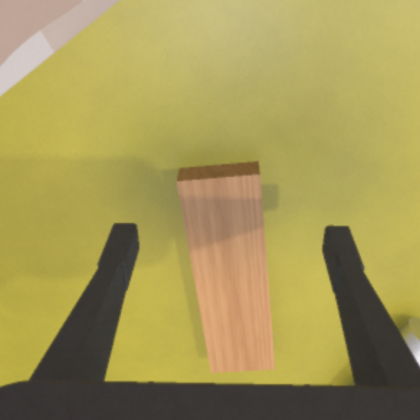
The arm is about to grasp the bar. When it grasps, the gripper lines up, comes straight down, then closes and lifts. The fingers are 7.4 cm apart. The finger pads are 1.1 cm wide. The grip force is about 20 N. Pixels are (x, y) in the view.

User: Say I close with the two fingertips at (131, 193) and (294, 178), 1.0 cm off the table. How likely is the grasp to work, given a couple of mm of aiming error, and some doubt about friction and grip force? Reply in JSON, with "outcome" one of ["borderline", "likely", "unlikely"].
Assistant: {"outcome": "likely"}
